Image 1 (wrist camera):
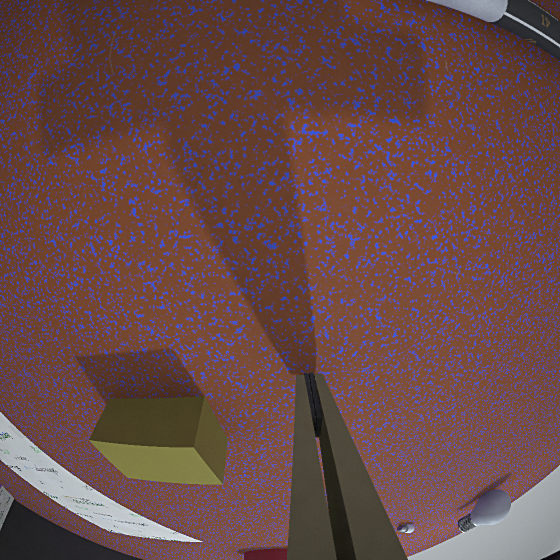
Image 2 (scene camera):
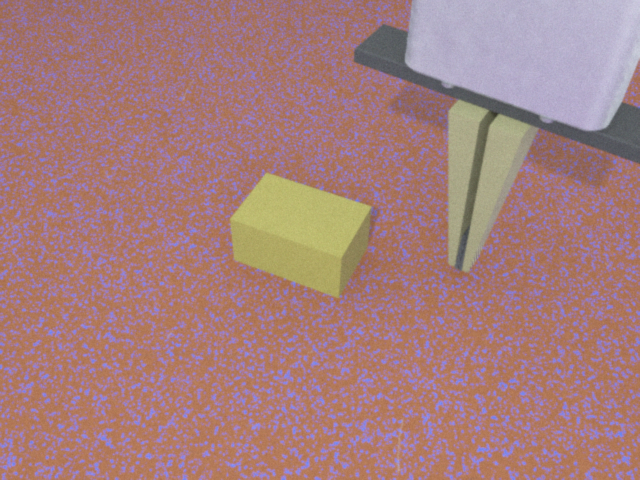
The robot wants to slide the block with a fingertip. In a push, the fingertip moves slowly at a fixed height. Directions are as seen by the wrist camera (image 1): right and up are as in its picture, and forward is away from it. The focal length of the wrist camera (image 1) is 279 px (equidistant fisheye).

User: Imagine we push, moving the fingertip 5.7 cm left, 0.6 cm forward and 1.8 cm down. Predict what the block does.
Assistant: It slides, and turns counterclockwise by about 15° (seen from above).
